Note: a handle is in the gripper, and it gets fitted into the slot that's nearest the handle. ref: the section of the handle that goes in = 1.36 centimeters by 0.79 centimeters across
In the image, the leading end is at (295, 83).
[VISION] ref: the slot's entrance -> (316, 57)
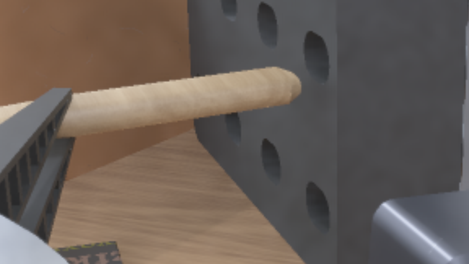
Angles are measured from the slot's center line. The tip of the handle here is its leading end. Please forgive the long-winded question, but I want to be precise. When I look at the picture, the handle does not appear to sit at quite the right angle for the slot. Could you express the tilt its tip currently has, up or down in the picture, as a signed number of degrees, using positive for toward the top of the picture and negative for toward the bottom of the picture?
+2°
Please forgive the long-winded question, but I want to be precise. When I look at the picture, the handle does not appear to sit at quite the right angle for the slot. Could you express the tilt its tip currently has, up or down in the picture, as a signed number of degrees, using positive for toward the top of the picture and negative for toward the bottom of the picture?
+2°
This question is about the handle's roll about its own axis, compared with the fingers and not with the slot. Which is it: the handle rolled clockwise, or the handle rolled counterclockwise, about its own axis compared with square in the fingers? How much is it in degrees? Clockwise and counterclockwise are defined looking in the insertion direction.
0°
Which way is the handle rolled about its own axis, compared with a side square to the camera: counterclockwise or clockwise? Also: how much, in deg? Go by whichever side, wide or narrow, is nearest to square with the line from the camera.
clockwise, 24°
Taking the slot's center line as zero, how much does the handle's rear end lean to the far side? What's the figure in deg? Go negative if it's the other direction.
-3
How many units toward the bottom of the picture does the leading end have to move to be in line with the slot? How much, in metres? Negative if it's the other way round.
-0.0062
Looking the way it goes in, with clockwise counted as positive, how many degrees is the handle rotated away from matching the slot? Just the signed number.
+6
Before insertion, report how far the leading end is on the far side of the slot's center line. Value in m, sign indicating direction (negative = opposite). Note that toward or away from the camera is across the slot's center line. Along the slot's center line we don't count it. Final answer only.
-0.0009
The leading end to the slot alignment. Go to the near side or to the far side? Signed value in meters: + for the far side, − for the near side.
0.0009
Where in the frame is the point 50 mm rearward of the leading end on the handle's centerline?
(108, 110)
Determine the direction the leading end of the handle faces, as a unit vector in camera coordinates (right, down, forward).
[0.90, -0.16, 0.40]
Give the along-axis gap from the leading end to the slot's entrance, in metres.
0.0071 m
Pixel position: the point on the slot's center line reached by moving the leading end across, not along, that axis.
(291, 60)
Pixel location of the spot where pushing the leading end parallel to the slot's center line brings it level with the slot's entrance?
(319, 80)
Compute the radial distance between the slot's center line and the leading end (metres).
0.0063 m
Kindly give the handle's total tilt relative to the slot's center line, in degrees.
3°
